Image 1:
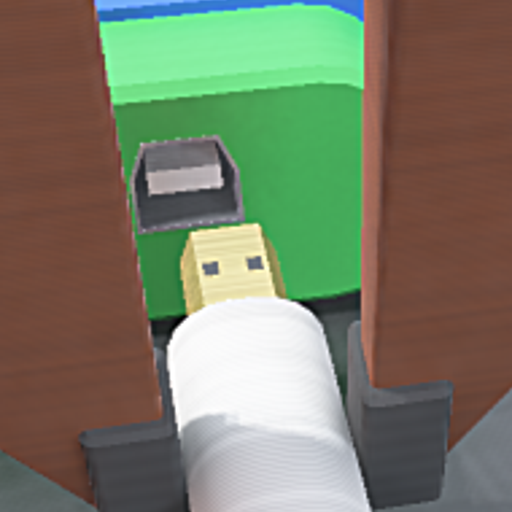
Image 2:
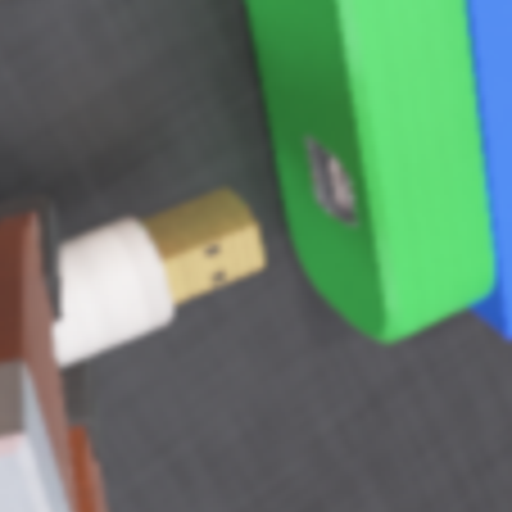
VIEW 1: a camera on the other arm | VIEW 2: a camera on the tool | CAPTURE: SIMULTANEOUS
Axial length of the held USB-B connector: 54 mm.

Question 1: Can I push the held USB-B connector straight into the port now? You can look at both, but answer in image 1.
No. Swing the held USB-B connector's back end 4° to the near side, pivoting on its leading end. Shift the held USB-B connector 0.0023 m left and 0.0021 m to the near side. Then slide it straight in.
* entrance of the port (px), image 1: (185, 184)
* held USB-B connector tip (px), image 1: (228, 261)
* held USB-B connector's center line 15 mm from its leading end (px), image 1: (251, 373)
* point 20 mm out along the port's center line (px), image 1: (209, 308)
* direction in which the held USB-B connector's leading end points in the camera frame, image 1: [-0.24, -0.67, 0.70]
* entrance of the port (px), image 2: (331, 184)
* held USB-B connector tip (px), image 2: (247, 229)
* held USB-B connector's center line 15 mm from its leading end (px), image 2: (126, 278)
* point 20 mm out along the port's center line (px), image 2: (176, 254)
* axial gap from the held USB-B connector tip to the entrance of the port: 0.0103 m
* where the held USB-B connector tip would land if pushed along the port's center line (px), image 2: (325, 194)
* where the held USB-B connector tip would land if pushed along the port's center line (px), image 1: (215, 200)
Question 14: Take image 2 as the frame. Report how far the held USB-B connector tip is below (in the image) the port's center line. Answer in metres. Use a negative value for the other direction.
0.0008
